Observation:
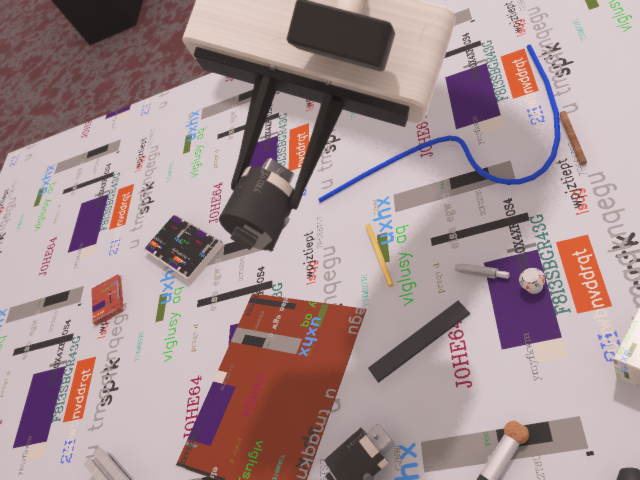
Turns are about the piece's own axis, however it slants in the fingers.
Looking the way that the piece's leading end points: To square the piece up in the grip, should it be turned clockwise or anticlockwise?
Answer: Clockwise

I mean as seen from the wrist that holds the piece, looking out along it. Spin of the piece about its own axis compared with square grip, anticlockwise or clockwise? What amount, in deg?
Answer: Anticlockwise, 24.6°

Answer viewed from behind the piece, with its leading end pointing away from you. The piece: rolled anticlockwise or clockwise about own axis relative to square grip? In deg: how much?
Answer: Anticlockwise, 24.6°

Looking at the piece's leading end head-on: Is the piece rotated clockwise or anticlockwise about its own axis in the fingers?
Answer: Clockwise
